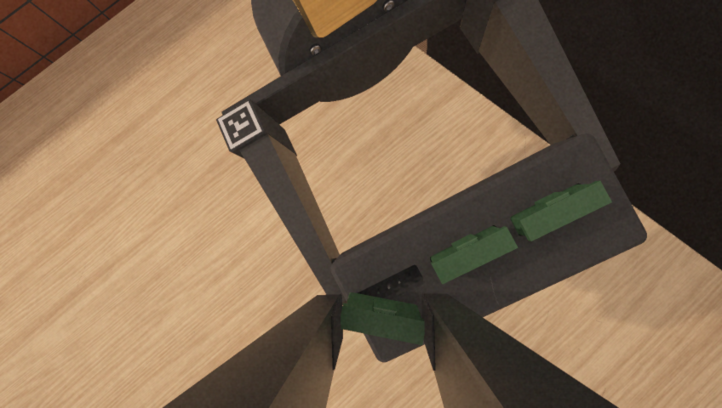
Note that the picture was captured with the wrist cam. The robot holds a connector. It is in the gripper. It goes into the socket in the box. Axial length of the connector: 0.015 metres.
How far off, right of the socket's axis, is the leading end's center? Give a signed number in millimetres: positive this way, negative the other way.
-2.2

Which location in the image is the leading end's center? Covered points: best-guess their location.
(381, 307)

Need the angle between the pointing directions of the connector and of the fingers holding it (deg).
0°

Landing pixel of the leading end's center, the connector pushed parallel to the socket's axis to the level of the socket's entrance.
(381, 306)

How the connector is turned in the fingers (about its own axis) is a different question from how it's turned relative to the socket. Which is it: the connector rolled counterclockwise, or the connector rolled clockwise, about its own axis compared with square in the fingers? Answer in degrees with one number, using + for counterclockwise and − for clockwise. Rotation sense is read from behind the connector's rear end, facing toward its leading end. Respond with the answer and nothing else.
-11

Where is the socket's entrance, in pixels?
(388, 289)

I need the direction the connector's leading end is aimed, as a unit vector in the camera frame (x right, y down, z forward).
[0.06, -0.01, 1.00]

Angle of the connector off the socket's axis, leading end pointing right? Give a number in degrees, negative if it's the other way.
-2

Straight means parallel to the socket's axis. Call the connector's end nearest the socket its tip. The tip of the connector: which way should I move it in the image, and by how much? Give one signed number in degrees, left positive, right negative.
-2°

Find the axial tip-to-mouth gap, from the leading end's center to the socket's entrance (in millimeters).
0.6 mm

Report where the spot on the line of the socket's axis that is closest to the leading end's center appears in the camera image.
(388, 289)

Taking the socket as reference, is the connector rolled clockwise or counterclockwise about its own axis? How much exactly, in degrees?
Clockwise, 38°

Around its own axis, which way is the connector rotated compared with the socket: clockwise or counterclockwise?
Clockwise

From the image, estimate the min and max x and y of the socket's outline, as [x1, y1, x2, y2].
[352, 263, 425, 313]

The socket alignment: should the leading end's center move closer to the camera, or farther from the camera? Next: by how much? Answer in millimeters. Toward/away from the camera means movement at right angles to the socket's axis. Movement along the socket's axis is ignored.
Closer, 6.5 mm

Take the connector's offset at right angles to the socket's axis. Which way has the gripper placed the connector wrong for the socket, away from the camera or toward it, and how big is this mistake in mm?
Away from the camera, 6.5 mm.
